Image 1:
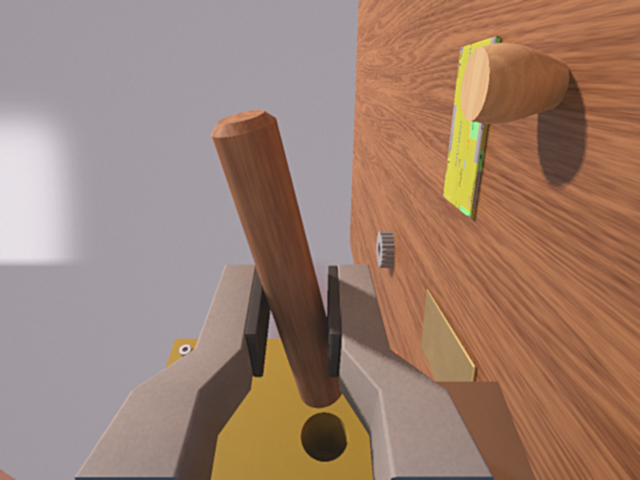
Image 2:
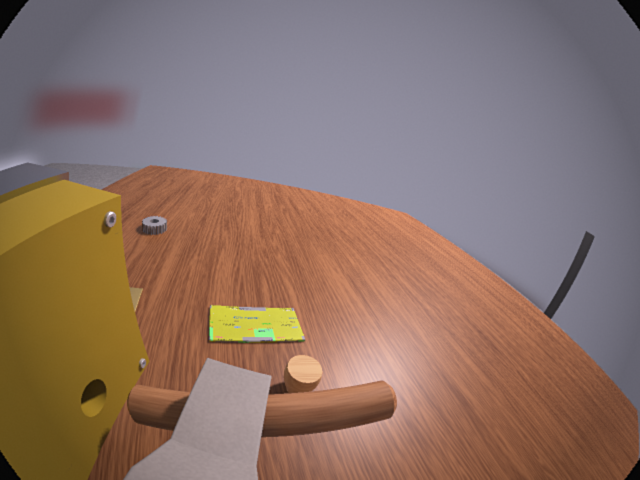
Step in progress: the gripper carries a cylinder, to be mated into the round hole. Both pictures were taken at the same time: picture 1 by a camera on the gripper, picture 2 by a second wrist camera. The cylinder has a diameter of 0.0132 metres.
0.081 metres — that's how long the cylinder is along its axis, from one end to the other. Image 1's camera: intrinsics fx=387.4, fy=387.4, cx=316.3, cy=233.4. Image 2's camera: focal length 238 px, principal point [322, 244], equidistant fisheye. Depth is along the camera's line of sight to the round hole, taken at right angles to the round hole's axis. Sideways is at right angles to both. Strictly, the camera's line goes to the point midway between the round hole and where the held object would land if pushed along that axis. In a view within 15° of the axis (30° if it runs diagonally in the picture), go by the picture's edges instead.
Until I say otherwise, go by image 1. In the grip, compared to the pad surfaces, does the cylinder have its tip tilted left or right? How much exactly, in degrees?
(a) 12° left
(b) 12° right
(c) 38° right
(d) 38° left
b
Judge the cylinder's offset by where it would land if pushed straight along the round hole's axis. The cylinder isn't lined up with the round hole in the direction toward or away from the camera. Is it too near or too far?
Too far
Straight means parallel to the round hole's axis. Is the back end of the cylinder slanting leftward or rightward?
It slants leftward.
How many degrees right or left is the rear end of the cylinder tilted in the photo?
12° left.
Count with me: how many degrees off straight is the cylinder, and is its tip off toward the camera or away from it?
11 degrees, toward the camera.
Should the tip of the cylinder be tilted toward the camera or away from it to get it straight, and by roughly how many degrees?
Away from the camera, 11°
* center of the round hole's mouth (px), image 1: [324, 435]
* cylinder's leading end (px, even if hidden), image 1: [322, 392]
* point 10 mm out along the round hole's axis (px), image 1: [325, 421]
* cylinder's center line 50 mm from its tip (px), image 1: [280, 251]
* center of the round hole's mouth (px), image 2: [94, 398]
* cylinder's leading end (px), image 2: [134, 403]
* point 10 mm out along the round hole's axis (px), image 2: [116, 412]
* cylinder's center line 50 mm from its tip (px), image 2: [289, 414]
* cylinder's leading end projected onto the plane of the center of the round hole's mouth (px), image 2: [102, 384]
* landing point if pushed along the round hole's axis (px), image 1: [322, 415]
